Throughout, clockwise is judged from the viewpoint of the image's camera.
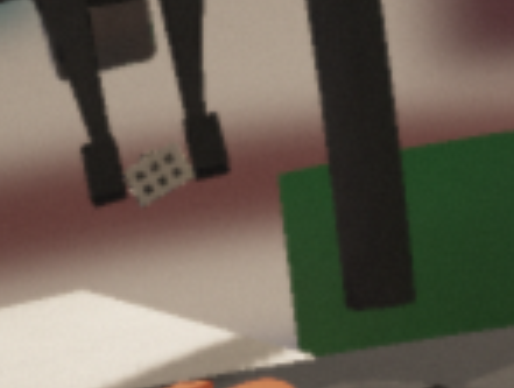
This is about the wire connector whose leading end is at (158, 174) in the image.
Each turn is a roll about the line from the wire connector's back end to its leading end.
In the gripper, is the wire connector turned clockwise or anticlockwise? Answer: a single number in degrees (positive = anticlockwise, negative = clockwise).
+17

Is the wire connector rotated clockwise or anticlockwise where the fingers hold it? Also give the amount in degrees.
Anticlockwise, 17°
